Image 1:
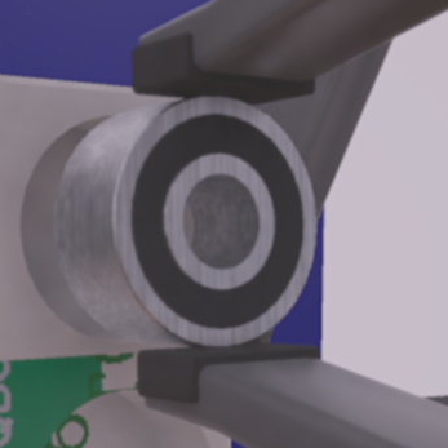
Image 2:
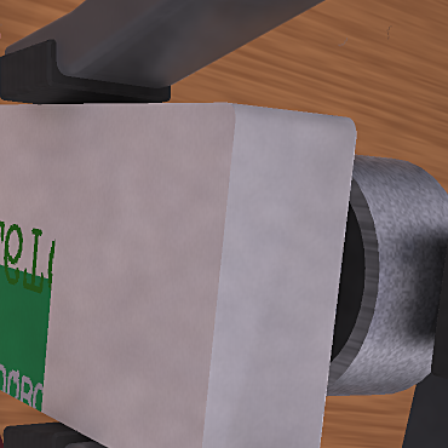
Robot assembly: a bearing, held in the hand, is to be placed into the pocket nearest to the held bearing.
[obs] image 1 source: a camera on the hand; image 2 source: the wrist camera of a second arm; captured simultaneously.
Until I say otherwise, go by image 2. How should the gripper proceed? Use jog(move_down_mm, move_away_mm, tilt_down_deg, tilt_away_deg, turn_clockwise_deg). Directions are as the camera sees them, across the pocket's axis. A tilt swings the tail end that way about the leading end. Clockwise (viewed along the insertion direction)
jog(0.0, 0.1, 0, 0, 0)
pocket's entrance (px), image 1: (122, 229)
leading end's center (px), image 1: (157, 226)
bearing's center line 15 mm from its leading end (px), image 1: (210, 222)
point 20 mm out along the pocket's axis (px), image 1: (189, 224)
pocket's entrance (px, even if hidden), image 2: (236, 271)
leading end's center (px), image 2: (292, 273)
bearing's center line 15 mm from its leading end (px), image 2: (365, 276)
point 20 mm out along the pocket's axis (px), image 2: (337, 275)
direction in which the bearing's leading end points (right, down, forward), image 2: [-0.88, -0.01, -0.47]
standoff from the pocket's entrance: 10.8 mm
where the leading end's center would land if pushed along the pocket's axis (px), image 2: (236, 271)
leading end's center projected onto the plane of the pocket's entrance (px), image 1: (122, 228)
